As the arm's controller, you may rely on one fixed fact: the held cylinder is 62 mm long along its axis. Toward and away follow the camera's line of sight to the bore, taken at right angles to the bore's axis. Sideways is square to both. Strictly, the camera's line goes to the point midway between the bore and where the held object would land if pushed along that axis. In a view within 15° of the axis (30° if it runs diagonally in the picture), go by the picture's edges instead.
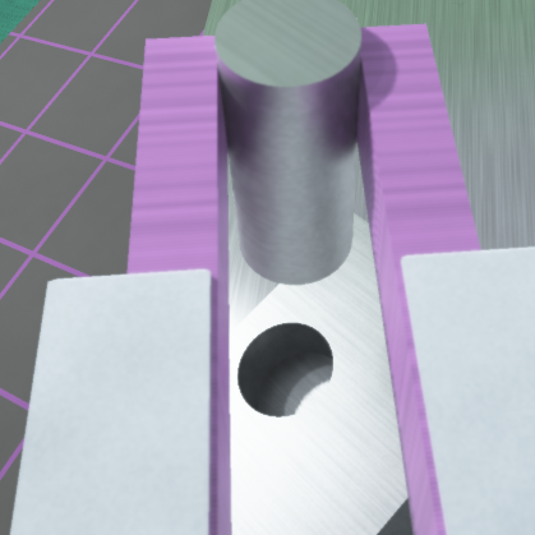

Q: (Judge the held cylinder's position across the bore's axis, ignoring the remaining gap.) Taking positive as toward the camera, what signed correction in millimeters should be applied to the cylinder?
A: +2 mm

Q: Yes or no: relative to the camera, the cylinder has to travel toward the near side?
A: Yes

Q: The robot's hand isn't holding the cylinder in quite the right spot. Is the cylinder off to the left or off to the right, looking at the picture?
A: It's off to the right.

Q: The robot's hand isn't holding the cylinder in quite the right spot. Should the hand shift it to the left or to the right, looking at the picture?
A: It should shift it to the left.

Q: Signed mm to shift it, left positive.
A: 18 mm

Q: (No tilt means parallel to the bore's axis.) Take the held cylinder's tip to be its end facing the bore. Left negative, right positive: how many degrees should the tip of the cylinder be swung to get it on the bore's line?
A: 13°

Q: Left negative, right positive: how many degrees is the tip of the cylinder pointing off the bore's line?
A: -13°
